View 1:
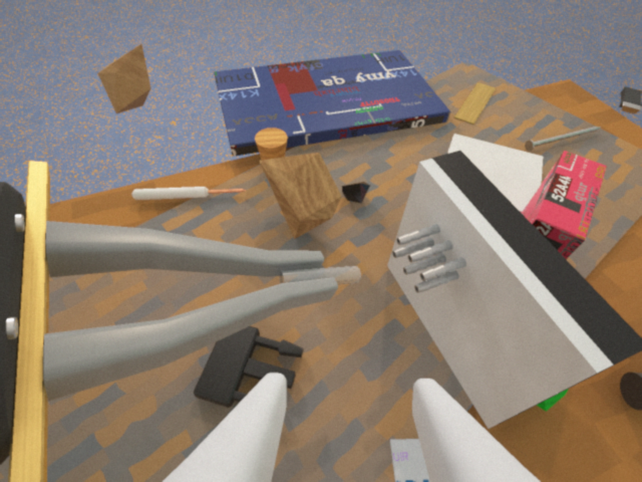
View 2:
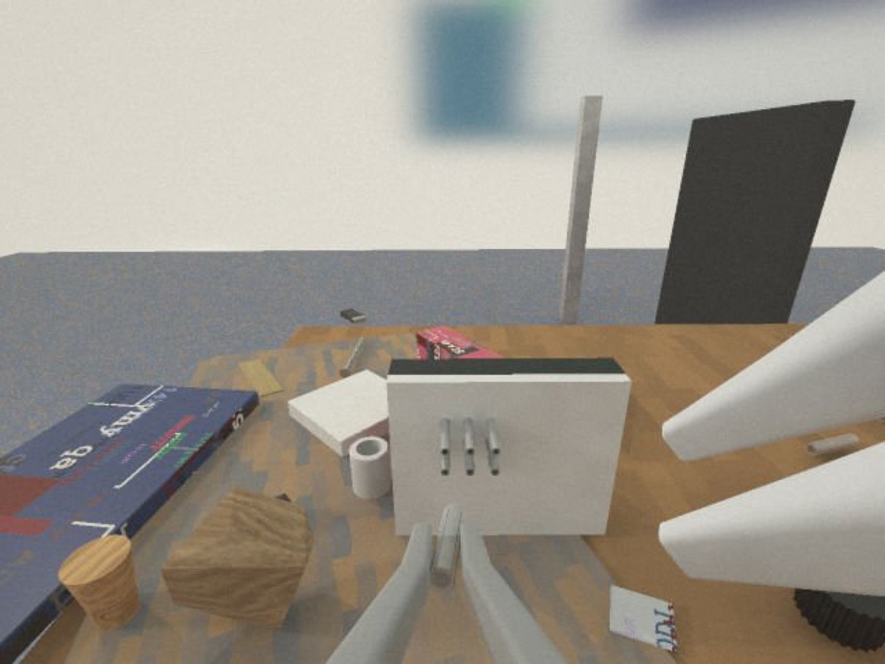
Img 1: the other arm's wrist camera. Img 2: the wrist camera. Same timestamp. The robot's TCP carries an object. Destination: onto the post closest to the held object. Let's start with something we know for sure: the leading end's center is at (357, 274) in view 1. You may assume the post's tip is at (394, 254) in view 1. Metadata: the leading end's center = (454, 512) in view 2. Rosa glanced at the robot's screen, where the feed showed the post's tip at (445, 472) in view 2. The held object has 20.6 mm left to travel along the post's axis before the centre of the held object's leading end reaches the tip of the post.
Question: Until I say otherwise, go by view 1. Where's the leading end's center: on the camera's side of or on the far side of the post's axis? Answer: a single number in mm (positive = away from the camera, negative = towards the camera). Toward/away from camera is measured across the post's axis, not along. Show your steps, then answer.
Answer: View 1: leading end at (357, 274), post at (394, 254)
View 2: leading end at (454, 512), post at (445, 472)
Let g be the gap along the axis, d the offset away from view 1's camera, and s the offset downward in view 1
s ≈ 3.1 mm
In view 1 it looks 18.2 mm out along the axis: 0.91 g + 0.42 d = 18.2
In view 2 it looks 3.3 mm across the axis (right is positive): -0.47 d + 0.88 s = 3.3
Solving: g = 20.6 mm, d = -1.2 mm
=> -1.2
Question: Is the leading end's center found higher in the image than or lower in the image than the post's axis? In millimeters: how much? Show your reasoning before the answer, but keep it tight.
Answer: Leading end at (357, 274), post at (394, 254)
Gap along the axis ≈ 20.6 mm
Pushed straight on, it lands at (397, 260)
Its miss has a component of 6.8 px down in the image
Scale that way ≈ 2.18 px/mm
Offset = 6.8 / 2.18 = 3.1 mm
=> 3.1 mm lower
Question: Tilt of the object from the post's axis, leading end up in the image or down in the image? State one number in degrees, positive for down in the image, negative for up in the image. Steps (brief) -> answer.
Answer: Leading end at (357, 274)
30 mm back along its center line: (292, 279)
If it were straight, that would be at (293, 296)
The difference has a component of 16.7 px up in the image
At about 2.39 px/mm, that's 16.7 / 2.39 = 7.0 mm
Its back end leans asin(7.0 / 30) = 13° that way, so its leading end points down in the image
=> +13
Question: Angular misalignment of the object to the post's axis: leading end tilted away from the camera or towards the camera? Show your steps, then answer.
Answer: If it were straight, the object would be seen about 72° from end-on
It's seen about 63° from end-on
Its back end leans 72 - 63 = 9° towards the camera, so its leading end points away from the camera
=> Away
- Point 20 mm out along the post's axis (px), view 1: (355, 267)
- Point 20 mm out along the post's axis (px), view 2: (445, 510)
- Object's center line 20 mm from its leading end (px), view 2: (447, 547)
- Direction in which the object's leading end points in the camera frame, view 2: [0.13, -0.13, 0.98]
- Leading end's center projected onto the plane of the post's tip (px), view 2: (453, 473)
